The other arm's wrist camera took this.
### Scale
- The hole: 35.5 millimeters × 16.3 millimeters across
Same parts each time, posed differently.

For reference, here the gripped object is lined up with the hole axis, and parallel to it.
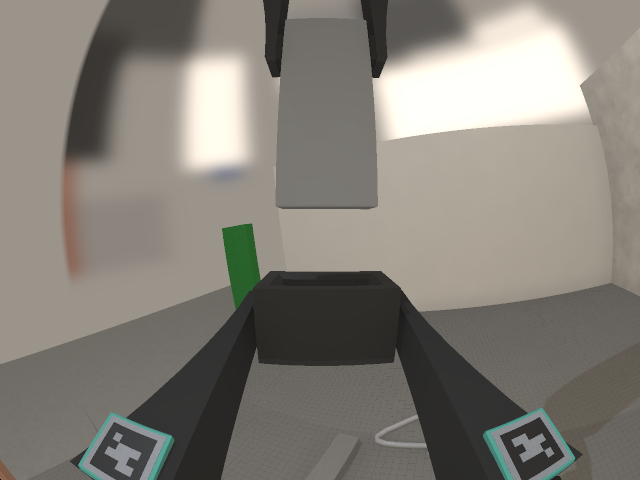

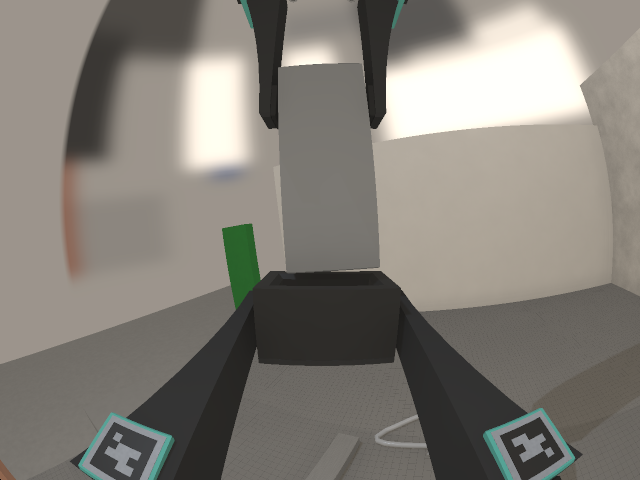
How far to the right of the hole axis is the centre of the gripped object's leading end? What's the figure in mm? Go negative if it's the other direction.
2.4
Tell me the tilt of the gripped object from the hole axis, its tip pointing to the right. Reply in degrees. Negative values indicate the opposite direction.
3
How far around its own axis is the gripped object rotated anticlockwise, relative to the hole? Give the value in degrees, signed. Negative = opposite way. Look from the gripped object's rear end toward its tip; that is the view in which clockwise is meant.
0
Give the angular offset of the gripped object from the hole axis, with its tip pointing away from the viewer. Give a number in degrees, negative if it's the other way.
0
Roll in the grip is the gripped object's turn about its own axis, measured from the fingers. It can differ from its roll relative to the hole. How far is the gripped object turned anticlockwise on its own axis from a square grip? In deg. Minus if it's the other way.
0
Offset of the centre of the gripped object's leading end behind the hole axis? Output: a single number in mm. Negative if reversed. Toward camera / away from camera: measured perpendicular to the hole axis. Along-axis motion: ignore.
6.3

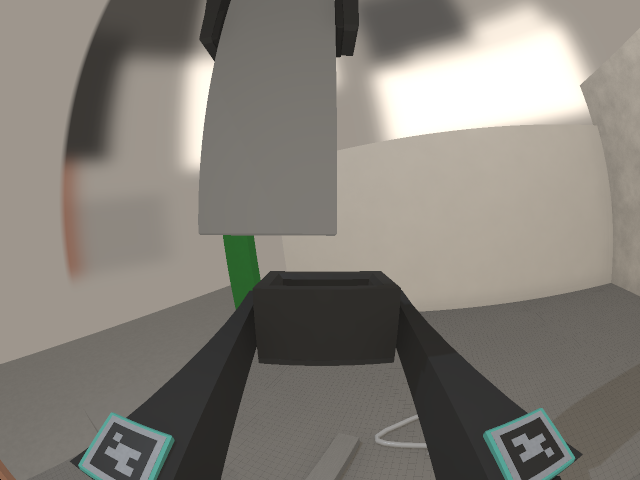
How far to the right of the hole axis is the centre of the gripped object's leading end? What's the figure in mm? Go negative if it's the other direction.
-17.6
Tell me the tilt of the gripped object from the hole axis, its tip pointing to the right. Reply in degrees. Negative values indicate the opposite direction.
0
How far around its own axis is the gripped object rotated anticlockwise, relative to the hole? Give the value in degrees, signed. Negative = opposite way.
0
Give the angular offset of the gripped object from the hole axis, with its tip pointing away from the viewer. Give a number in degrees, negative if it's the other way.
0
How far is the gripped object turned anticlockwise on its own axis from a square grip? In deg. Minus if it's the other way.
0
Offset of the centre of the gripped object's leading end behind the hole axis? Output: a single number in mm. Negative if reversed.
-24.6

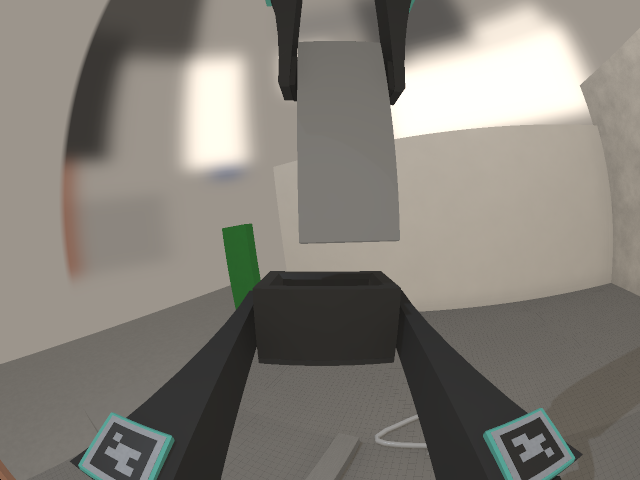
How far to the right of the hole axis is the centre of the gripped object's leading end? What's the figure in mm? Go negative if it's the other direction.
8.1
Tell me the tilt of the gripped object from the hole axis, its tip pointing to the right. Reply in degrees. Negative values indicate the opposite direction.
2
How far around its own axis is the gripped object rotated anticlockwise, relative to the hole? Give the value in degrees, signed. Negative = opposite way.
-1
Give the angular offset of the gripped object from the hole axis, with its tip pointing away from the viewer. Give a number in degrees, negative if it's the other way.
-2
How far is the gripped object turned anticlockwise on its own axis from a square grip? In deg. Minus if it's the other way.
-1

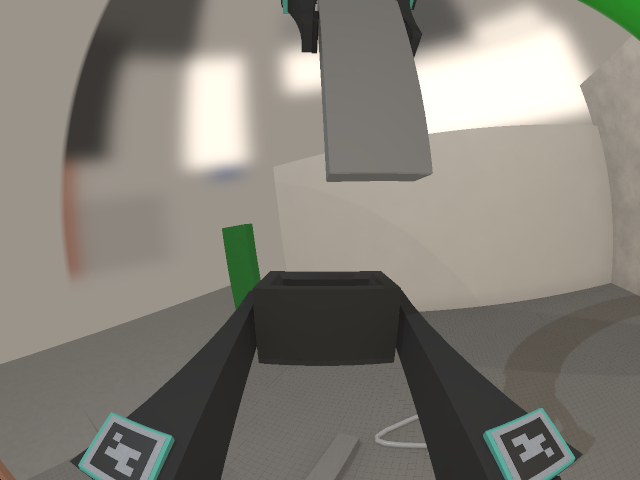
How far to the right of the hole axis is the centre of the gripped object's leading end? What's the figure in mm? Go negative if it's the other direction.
18.5
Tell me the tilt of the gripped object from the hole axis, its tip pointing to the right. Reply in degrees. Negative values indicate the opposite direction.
3
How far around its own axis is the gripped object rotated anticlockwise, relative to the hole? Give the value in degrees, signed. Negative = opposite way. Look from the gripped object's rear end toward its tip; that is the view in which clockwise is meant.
3
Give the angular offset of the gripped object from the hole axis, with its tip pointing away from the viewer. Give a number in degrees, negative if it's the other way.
0
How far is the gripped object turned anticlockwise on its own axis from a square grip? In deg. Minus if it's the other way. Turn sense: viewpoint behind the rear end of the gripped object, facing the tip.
0
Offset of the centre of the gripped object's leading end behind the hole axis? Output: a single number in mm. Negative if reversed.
-5.3

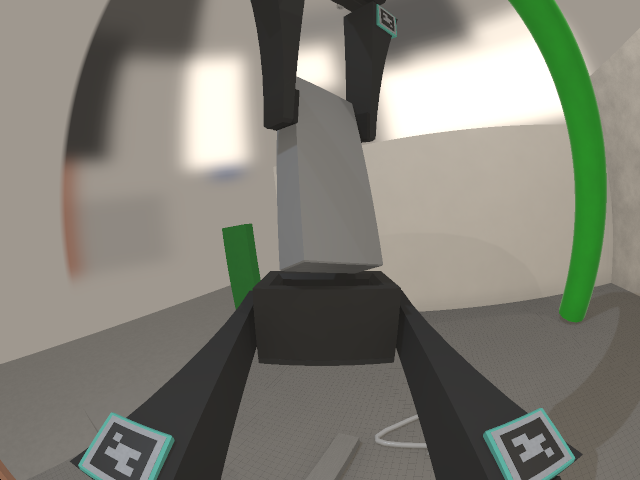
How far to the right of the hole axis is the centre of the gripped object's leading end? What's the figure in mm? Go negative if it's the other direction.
2.9
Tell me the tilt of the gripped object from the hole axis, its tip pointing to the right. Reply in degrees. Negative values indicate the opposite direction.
6
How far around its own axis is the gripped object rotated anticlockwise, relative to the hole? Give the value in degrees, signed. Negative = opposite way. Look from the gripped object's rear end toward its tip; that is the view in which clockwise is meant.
37
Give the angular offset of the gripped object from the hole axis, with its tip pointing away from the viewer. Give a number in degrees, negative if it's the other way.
-21
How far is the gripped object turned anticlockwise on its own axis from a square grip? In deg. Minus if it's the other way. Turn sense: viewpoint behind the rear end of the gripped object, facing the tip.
1
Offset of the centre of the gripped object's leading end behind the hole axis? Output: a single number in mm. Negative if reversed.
-5.5

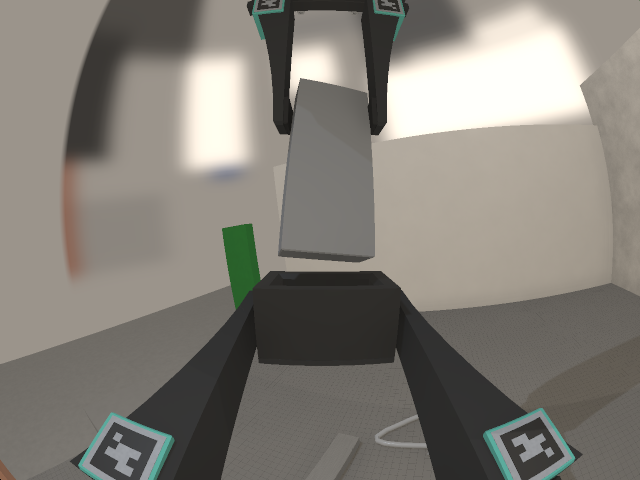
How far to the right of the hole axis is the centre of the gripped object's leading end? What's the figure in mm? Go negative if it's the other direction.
-0.6
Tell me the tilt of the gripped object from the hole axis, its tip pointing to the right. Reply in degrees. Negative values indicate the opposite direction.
-2
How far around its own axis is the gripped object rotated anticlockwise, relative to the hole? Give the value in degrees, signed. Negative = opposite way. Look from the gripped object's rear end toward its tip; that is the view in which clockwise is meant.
14
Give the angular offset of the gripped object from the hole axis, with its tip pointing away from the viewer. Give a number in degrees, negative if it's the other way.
-17
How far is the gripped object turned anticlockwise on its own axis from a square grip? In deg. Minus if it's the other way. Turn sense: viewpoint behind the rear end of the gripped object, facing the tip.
14
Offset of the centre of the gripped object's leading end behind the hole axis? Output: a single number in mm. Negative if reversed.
2.9
